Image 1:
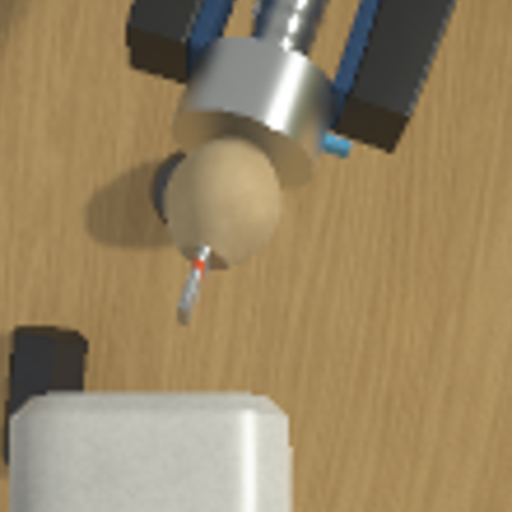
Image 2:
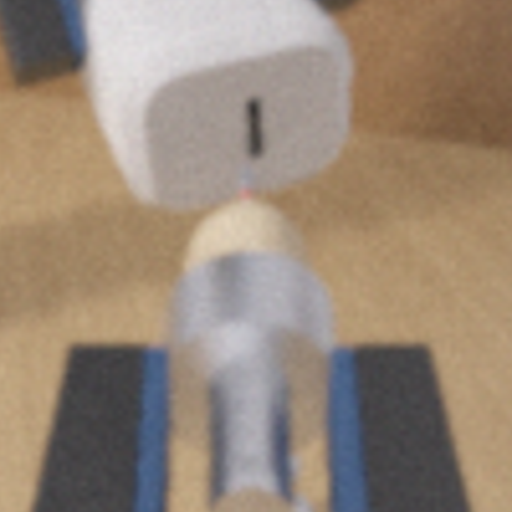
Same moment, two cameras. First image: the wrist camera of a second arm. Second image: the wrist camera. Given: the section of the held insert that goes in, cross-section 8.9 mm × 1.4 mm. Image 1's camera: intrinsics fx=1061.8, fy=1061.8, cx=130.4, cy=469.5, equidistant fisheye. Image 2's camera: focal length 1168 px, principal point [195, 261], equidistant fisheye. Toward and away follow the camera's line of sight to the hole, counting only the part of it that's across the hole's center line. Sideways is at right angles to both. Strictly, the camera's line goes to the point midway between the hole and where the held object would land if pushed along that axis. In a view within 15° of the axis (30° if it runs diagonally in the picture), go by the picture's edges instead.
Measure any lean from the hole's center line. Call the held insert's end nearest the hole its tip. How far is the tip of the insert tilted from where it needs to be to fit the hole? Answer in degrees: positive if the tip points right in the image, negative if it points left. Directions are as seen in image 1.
-20°

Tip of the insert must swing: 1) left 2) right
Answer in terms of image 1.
2

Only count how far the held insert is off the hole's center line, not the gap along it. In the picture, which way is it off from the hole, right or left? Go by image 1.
right

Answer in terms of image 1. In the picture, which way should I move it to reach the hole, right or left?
left

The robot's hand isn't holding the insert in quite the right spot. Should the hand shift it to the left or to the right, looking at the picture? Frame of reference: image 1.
It should shift it to the left.
